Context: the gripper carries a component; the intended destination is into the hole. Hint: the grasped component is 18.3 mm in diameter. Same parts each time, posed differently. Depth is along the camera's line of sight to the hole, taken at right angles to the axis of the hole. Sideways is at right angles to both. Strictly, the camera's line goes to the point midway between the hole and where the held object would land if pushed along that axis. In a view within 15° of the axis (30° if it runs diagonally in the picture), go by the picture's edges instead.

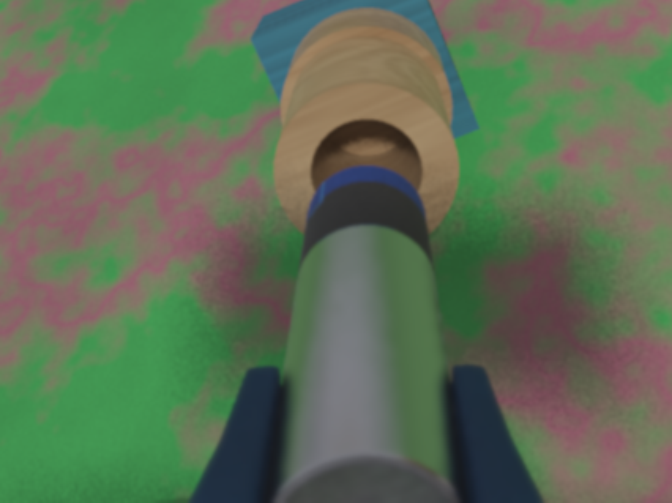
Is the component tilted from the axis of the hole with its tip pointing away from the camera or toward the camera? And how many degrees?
0 deg
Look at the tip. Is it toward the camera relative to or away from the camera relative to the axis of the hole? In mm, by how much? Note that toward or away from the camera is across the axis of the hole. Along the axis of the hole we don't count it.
0.0 mm
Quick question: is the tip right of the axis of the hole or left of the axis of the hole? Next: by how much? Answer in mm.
0.0 mm
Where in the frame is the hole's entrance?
(366, 172)
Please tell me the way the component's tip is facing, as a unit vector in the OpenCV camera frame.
[-0.02, -0.23, 0.97]

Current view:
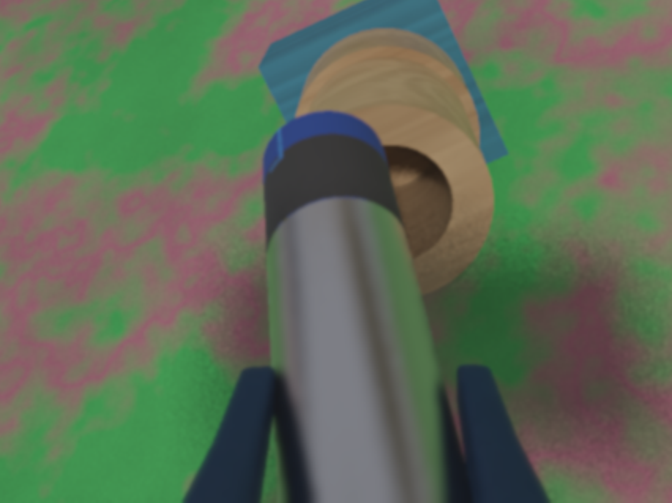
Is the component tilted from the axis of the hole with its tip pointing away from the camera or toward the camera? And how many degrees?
toward, 16 deg
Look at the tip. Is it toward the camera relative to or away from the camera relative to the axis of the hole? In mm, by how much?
toward, 8.5 mm
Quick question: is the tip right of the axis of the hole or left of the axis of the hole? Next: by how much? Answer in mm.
left, 10.5 mm
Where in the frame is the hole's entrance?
(391, 204)
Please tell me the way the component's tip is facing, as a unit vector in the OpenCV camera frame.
[-0.15, -0.45, 0.88]

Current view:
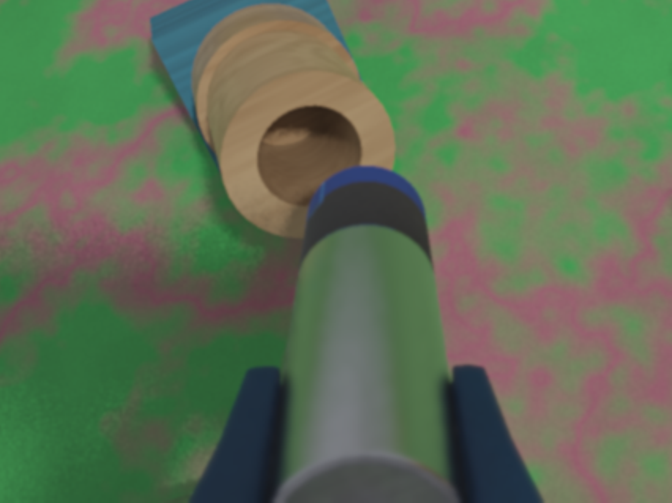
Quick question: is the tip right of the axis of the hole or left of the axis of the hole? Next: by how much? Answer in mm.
right, 3.0 mm
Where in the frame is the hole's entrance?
(310, 156)
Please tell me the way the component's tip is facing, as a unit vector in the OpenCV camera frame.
[-0.02, -0.23, 0.97]

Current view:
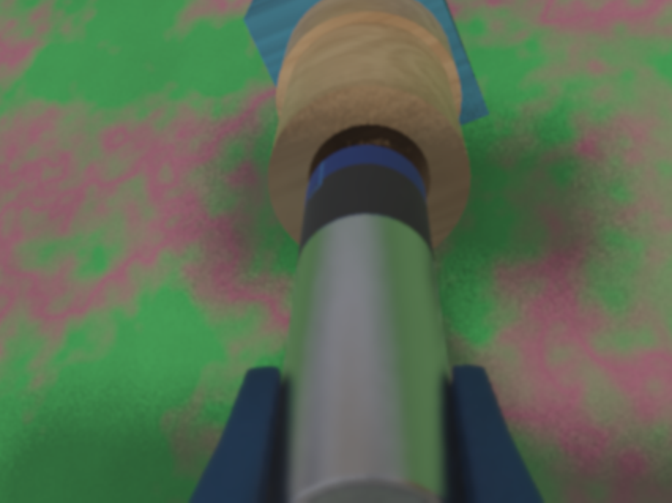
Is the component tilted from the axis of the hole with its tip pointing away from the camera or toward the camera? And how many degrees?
toward, 1 deg
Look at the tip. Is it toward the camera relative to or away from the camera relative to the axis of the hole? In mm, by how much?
toward, 0.3 mm
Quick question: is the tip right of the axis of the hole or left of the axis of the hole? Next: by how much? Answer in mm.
left, 0.5 mm
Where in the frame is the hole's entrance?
(369, 180)
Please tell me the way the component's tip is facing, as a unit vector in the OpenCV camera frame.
[-0.03, -0.31, 0.95]

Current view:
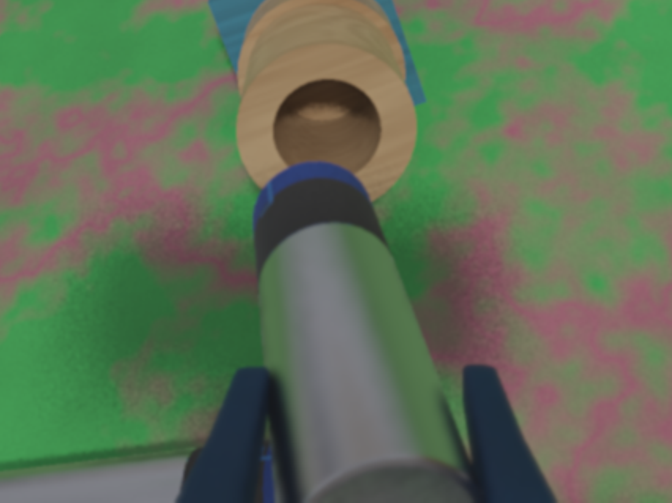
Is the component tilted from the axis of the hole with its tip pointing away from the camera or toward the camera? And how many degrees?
toward, 1 deg
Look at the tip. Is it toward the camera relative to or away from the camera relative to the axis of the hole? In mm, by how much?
away, 3.9 mm
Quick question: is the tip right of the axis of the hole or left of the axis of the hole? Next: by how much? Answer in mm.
left, 3.3 mm
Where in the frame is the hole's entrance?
(327, 130)
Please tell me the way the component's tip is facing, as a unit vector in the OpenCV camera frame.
[-0.18, -0.25, 0.95]

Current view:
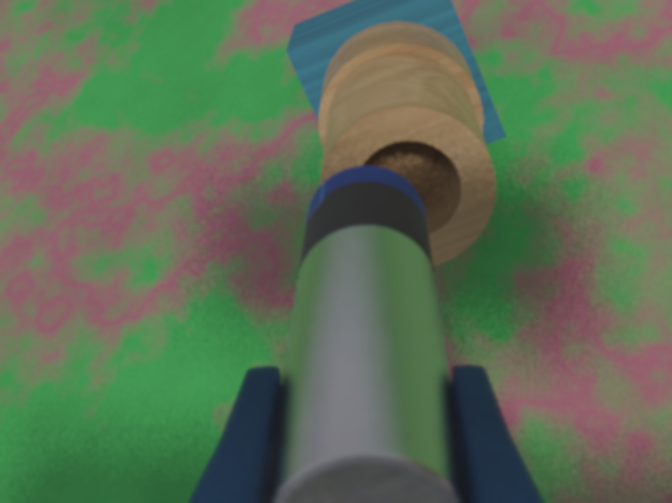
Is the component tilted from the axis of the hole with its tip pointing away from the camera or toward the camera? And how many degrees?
away, 2 deg
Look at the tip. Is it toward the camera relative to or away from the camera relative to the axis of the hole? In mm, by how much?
toward, 7.5 mm
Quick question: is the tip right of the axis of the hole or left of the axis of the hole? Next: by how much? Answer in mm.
left, 7.2 mm
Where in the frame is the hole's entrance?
(408, 190)
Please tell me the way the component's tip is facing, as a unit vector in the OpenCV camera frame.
[-0.02, -0.23, 0.97]

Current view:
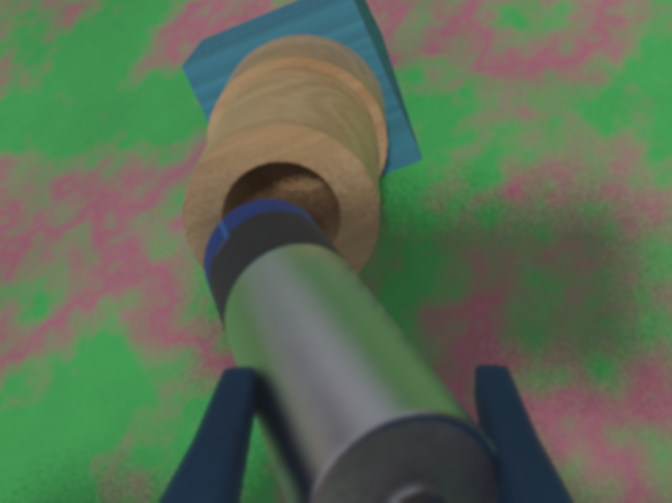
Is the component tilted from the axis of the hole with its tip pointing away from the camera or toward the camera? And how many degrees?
away, 10 deg
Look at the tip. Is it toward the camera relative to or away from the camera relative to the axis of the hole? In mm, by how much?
away, 1.1 mm
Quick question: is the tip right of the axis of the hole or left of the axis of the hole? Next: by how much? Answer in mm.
left, 1.3 mm
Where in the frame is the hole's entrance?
(281, 217)
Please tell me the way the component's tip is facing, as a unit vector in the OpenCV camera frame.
[-0.32, -0.11, 0.94]

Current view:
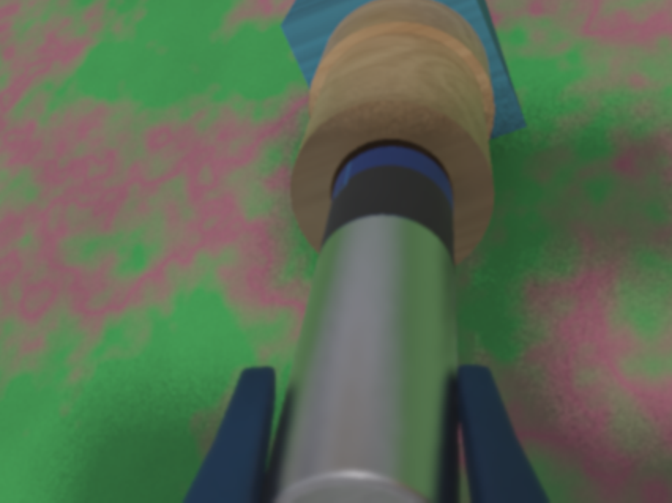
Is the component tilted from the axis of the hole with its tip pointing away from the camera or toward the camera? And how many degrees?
0 deg
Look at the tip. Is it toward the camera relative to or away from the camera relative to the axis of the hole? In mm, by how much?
toward, 1.8 mm
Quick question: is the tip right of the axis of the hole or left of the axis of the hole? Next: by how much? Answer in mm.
right, 0.3 mm
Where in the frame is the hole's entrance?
(391, 195)
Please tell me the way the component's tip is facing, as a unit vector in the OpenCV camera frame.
[0.05, -0.30, 0.95]
